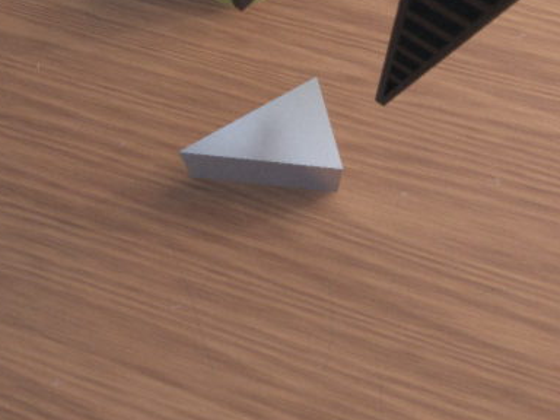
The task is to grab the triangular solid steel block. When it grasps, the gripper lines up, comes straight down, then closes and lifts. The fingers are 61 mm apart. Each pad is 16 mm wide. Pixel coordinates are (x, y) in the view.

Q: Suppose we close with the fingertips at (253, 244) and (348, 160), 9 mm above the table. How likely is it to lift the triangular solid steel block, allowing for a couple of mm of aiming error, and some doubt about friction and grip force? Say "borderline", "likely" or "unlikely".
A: unlikely
